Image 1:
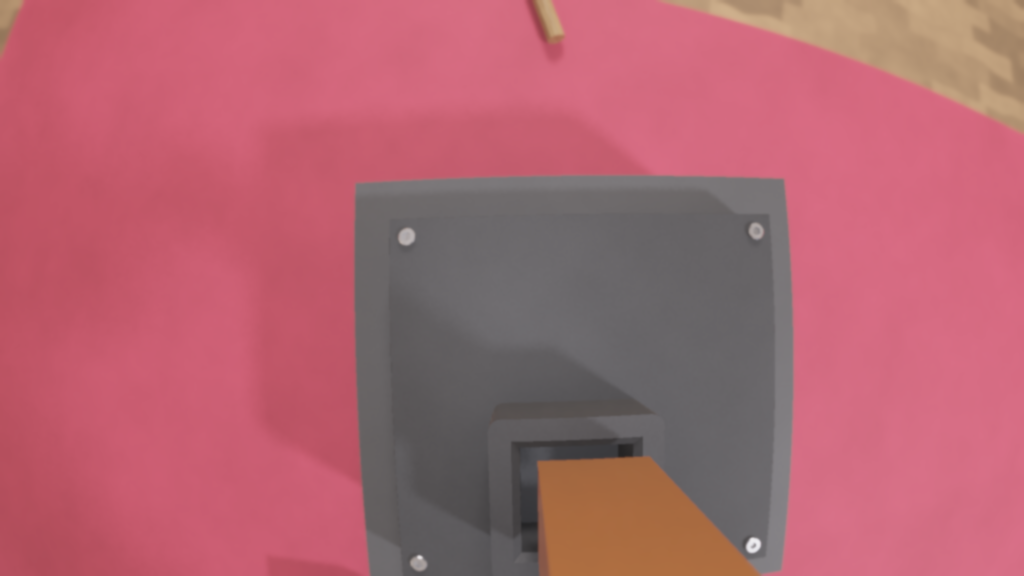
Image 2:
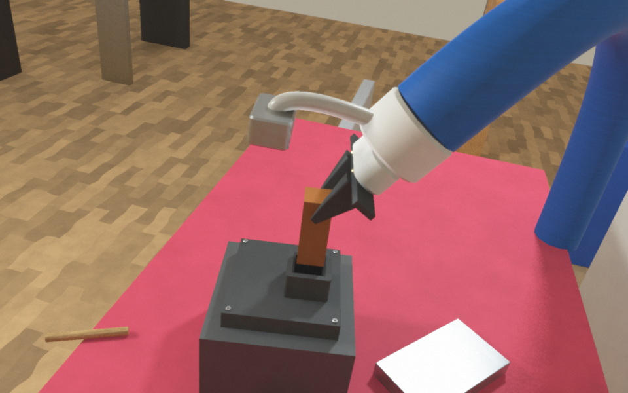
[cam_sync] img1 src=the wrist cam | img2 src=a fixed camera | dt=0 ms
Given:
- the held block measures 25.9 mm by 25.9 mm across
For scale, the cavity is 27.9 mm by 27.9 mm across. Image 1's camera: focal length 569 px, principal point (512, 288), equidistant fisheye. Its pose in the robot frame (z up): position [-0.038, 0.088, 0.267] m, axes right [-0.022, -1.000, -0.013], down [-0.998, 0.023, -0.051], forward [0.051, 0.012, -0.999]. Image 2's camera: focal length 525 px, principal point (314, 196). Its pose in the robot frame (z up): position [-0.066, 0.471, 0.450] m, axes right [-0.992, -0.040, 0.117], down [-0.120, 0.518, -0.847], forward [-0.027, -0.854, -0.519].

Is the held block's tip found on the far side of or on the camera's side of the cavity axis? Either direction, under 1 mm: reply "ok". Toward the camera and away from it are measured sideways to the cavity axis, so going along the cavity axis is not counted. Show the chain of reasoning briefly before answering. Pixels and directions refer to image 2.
Image 2: leading end at (310, 256), cavity at (309, 263)
Image 1: leading end at (593, 511), cavity at (577, 502)
Let g be the gap along the axis, d the offset away from image 2's camera, and s the offset to the right in image 2
s ≈ 0.1 mm
In image 2 it looks 7.0 mm out along the axis: 0.78 g + 0.62 d = 7.0
In image 1 it looks 2.9 mm across the axis (right is positive): 0.95 d - 0.32 s = 2.9
Solving: g = 6.5 mm, d = 3.1 mm
So: far side
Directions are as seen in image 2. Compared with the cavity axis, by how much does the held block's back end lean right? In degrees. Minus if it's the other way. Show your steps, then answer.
Leading end at (310, 256)
50 mm back along its center line: (316, 213)
If it were straight, that would be at (317, 213)
The difference has a component of 0.3 px left
At about 1.1 px/mm, that's 0.3 / 1.1 = 0.3 mm
Its back end leans asin(0.3 / 50) = 0° that way
So: 0
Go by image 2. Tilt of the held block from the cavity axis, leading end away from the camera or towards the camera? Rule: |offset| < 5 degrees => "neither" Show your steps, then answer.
If it were straight, the held block would be seen about 52° from end-on
It's seen about 52° from end-on
Its back end leans 52 - 52 = 0°
So: neither
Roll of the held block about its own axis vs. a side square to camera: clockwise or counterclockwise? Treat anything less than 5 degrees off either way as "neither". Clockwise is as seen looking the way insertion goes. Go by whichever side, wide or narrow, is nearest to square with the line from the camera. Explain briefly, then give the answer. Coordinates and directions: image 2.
Across its leading end, its midline runs from (297, 255) to (324, 258)
Square to the camera, that would run from (297, 254) to (324, 258)
So it's rolled about 2° counterclockwise
So: neither
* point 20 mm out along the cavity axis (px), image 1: (587, 532)
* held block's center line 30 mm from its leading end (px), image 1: (613, 563)
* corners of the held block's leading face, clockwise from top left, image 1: (537, 460), (649, 456), (646, 557), (538, 563)
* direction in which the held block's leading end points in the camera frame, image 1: [0.02, 0.06, 1.00]
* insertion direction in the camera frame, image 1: [0.01, 0.05, 1.00]
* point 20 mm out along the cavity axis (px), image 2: (311, 247)
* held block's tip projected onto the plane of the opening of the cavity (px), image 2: (310, 261)
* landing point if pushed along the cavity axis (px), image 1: (590, 502)
